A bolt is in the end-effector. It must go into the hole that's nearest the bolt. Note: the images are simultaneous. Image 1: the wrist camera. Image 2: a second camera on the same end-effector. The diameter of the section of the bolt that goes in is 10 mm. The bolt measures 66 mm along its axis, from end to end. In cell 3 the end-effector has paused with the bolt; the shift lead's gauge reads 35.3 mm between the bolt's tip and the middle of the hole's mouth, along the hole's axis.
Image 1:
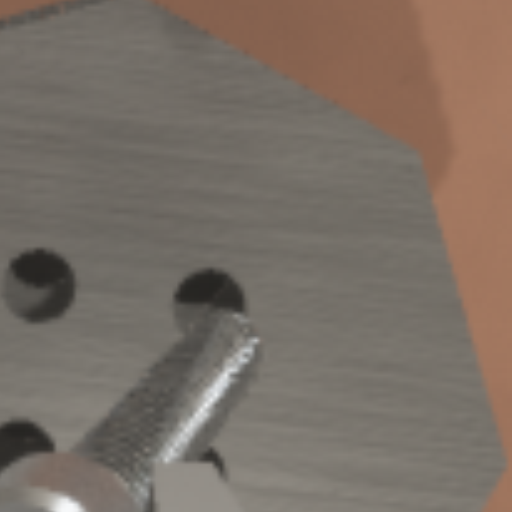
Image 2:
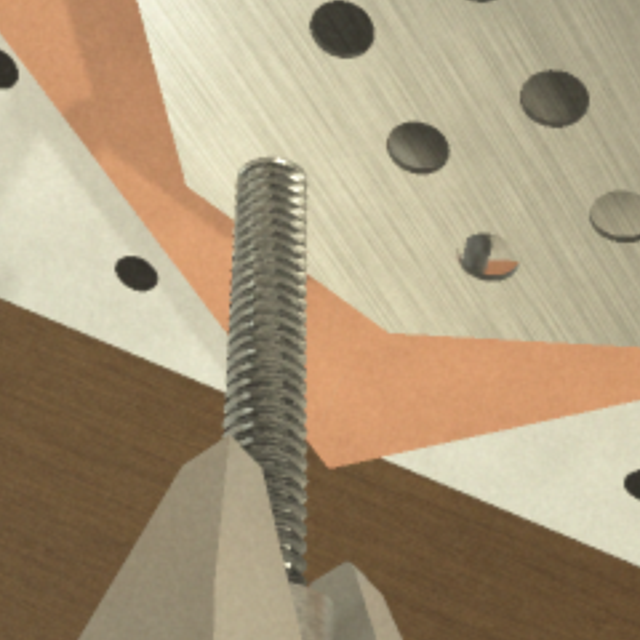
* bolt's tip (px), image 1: [226, 350]
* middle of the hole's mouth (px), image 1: [209, 306]
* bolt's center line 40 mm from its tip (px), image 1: [125, 471]
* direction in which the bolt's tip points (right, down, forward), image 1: [0.35, -0.02, 0.94]
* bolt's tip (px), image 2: [271, 177]
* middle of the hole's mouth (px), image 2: [342, 29]
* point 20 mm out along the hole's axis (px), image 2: [310, 97]
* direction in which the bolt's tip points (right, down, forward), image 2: [0.02, -0.73, 0.68]
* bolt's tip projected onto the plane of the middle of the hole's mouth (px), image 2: [332, 47]
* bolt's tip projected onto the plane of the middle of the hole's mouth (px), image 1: [196, 282]

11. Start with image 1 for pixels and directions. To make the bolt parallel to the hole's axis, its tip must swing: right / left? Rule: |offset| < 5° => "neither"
left

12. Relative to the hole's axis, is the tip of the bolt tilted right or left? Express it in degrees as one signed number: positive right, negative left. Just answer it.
20.4

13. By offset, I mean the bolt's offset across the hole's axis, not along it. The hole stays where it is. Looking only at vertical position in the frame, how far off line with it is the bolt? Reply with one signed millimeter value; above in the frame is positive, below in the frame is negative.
+3.5 mm

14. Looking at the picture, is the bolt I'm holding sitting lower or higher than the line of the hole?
higher

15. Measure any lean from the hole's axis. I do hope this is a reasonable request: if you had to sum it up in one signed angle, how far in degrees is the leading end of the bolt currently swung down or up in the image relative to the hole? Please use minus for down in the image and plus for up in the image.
+1.5°

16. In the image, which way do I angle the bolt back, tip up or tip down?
Tip down

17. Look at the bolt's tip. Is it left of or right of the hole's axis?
left

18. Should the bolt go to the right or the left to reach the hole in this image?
The right
